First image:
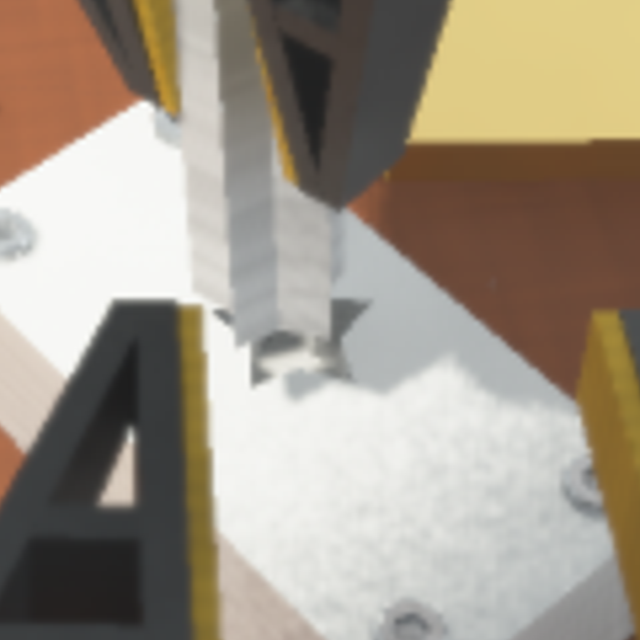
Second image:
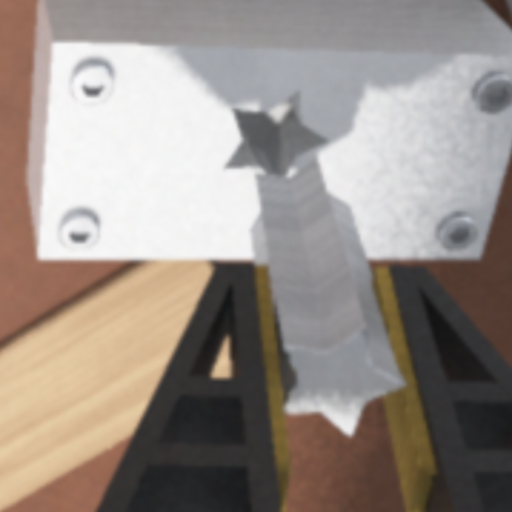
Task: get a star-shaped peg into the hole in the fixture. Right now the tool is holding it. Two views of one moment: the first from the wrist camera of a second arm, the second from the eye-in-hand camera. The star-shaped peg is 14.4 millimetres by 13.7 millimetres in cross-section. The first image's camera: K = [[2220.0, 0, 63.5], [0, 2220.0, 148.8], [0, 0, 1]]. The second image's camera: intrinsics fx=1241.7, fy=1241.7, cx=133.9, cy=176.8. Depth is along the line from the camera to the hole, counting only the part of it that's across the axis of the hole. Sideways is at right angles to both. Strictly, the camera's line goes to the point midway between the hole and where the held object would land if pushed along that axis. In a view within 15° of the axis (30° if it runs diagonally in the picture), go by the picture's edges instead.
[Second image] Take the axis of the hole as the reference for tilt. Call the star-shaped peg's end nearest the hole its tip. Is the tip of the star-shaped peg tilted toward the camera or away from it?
away
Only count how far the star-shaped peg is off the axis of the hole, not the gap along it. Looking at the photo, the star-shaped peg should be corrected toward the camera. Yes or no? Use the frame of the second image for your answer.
Yes
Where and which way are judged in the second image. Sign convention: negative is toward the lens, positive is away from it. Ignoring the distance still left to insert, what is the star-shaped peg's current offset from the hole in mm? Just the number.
4.6
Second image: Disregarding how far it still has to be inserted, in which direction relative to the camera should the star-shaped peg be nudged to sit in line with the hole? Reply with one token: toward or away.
toward
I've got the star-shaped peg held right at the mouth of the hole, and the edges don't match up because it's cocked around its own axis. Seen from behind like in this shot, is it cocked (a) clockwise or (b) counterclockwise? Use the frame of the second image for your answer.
b
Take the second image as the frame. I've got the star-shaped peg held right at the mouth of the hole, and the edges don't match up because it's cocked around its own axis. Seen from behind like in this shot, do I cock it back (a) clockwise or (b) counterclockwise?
a
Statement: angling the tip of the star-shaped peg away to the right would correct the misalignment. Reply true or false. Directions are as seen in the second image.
false
